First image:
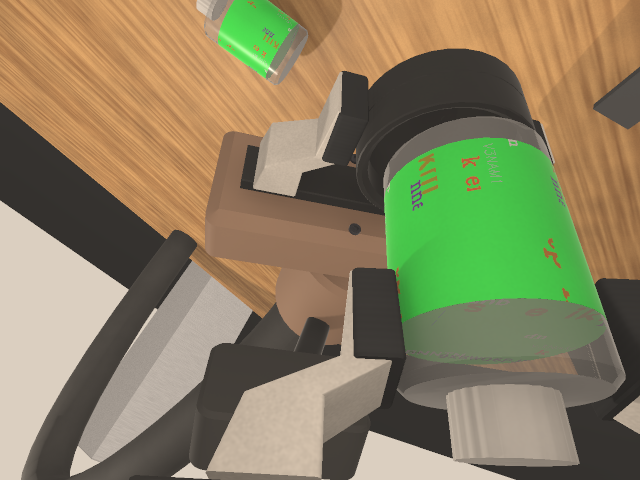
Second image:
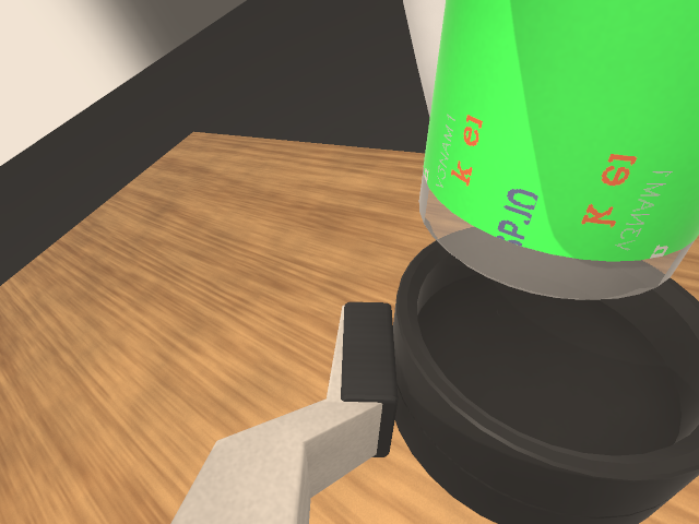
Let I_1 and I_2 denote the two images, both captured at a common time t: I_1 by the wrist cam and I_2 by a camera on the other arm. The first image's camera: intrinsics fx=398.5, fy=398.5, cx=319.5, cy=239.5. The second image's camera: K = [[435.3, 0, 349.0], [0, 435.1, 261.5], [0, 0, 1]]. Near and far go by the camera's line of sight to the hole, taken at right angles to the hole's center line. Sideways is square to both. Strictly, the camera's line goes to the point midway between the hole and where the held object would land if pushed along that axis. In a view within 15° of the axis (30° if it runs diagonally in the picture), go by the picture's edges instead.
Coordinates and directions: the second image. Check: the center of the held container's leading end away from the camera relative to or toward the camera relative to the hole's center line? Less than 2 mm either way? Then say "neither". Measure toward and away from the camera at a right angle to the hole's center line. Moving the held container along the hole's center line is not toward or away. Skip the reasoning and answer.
away
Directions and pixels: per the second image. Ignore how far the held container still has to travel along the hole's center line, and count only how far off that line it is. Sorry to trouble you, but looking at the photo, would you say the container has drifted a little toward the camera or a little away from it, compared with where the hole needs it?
away
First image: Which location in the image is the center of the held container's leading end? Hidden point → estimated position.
(460, 171)
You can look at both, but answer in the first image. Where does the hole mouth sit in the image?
(442, 172)
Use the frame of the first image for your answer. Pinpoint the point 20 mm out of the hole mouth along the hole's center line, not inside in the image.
(450, 222)
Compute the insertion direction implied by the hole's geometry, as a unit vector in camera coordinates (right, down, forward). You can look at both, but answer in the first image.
[0.05, -0.85, 0.52]
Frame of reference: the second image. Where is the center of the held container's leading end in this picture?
(537, 222)
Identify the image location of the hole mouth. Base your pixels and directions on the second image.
(556, 314)
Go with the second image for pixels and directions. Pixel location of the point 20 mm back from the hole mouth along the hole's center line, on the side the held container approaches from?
(600, 222)
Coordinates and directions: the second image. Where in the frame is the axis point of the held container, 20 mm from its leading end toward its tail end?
(575, 115)
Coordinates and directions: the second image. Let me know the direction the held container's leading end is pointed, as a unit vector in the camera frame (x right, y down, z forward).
[-0.01, 0.77, 0.64]
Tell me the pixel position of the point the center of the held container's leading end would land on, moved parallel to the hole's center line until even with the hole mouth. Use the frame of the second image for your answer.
(521, 268)
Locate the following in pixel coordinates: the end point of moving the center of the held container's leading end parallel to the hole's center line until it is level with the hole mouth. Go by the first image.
(455, 143)
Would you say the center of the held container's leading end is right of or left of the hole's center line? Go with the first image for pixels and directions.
right
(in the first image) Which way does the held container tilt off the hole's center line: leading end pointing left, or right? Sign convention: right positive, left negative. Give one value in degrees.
0
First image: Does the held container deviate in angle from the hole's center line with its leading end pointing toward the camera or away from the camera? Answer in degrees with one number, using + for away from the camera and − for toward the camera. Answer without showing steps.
0
